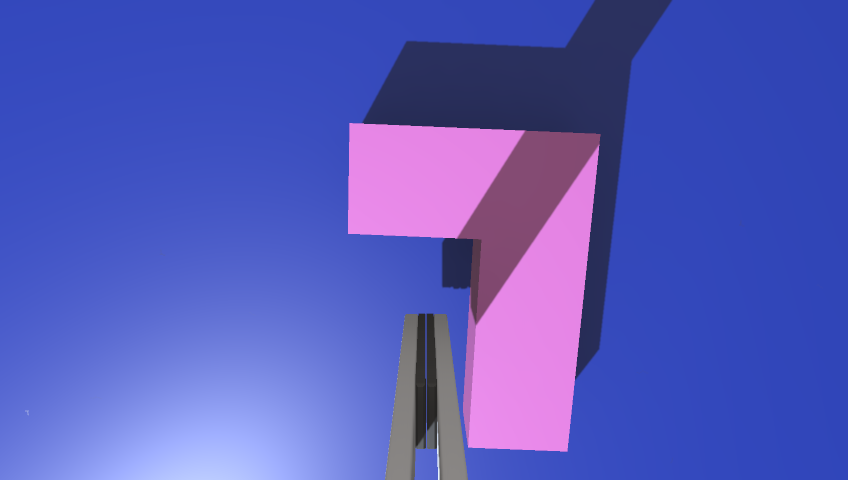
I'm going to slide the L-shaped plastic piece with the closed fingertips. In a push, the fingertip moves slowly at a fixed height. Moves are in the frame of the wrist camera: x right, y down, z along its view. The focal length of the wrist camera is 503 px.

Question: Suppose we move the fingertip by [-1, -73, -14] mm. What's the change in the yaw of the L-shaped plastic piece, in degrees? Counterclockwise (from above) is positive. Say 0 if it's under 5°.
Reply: -40

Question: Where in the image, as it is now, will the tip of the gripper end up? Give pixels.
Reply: [423, 52]

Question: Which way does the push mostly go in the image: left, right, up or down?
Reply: up

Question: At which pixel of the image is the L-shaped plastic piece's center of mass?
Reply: [493, 259]

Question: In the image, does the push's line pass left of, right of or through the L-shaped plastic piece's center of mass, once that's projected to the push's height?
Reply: Left of it

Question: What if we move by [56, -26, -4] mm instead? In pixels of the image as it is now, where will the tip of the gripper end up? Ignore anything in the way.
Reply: [638, 241]

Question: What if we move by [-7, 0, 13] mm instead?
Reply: [403, 328]

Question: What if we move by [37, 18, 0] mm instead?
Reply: [561, 402]
